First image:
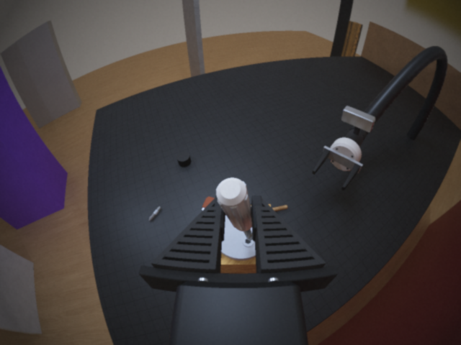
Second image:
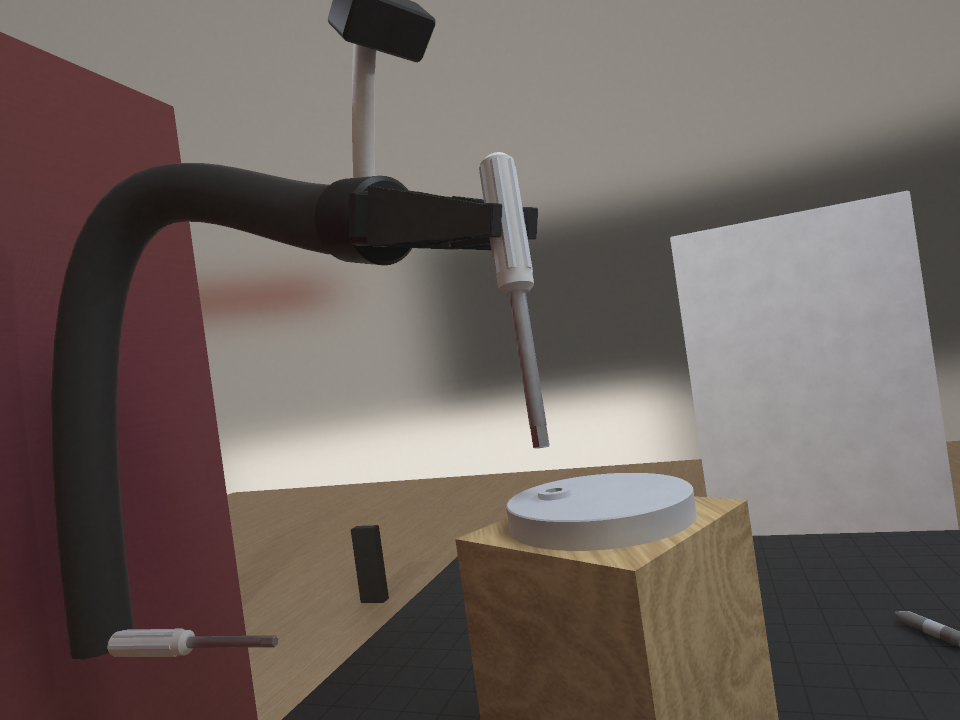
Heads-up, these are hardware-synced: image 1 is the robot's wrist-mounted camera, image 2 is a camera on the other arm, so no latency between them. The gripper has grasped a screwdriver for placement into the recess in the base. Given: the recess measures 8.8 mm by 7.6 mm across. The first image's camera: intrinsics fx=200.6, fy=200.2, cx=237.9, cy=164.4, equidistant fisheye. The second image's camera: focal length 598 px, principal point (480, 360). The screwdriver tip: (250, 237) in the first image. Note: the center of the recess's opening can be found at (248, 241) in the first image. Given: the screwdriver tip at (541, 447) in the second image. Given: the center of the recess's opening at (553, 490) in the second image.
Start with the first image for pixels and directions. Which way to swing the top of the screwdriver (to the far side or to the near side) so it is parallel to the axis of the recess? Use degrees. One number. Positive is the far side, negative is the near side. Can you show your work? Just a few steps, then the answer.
Lower end at (250, 237)
50 mm back along its center line: (246, 228)
If it were straight, that would be at (252, 222)
The difference has a component of 7.2 px to the near side
At about 0.91 px/mm, that's 7.2 / 0.91 = 7.9 mm
Its top leans asin(7.9 / 50) = 9° that way, so its lower end points to the far side
=> +9
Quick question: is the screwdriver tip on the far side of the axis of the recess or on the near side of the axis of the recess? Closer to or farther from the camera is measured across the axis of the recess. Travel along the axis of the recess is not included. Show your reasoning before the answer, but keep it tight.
The first image: lower end at (250, 237), recess at (248, 241)
The second image: lower end at (541, 447), recess at (553, 490)
Let g be the gap along the axis, d the offset away from the first image's camera, and s the offset to the right in the first image
s ≈ 2.0 mm
In the first image it looks 4.2 mm out along the axis: 0.31 g + 0.95 d - 0.01 s = 4.2
In the second image it looks 19.5 mm out along the axis: 0.98 g - 0.17 d - 0.14 s = 19.5
Solving: g = 19.8 mm, d = -2.0 mm
=> Near side
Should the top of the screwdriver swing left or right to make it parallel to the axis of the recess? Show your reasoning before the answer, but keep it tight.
Lower end at (250, 237)
50 mm back along its center line: (246, 228)
If it were straight, that would be at (252, 222)
The difference has a component of 5.2 px left
At about 1.0 px/mm, that's 5.2 / 1.0 = 5.2 mm
Its top leans asin(5.2 / 50) = 6° that way, so its lower end points right
=> Right
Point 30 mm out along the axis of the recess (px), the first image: (249, 233)
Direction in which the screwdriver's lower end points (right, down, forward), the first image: [0.13, 0.52, 0.84]
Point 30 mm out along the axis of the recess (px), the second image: (544, 425)
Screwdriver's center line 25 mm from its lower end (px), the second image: (533, 394)
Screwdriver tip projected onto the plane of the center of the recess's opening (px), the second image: (547, 490)
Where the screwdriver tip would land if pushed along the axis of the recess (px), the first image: (249, 242)
